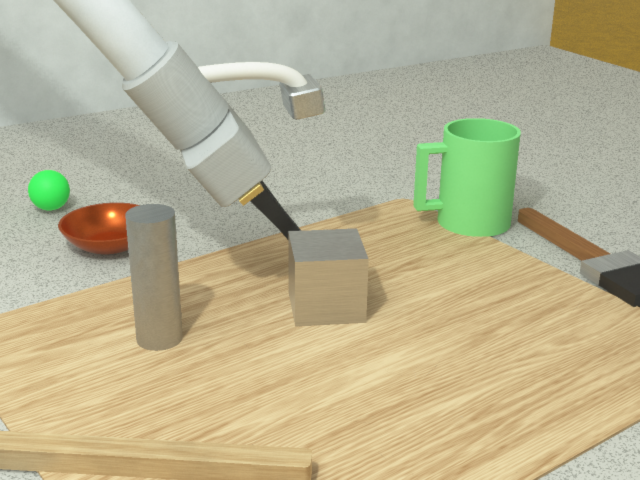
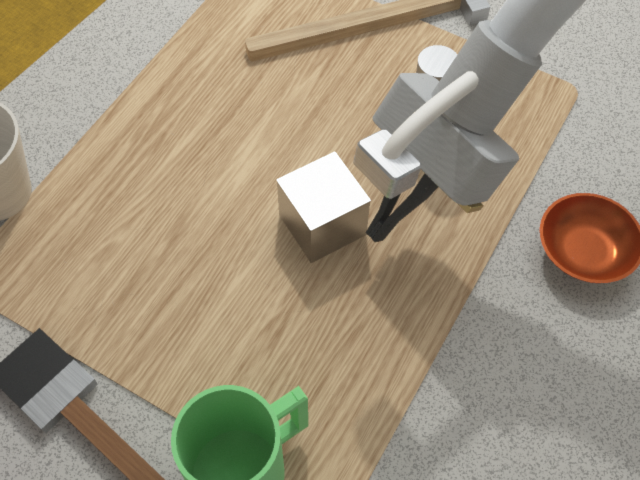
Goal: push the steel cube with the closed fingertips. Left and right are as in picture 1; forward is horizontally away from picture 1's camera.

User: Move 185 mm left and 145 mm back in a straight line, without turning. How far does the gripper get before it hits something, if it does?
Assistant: About 39 mm
